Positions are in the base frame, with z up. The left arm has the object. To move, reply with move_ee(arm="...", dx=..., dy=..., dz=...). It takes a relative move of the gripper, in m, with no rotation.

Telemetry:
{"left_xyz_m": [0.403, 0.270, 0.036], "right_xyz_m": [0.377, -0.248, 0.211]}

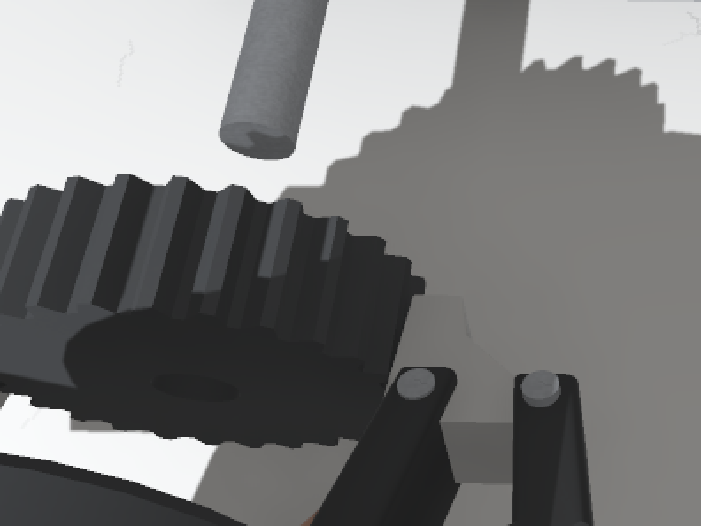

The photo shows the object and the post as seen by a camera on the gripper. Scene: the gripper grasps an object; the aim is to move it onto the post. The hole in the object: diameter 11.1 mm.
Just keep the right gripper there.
move_ee(arm="right", dx=0.000, dy=0.000, dz=0.000)
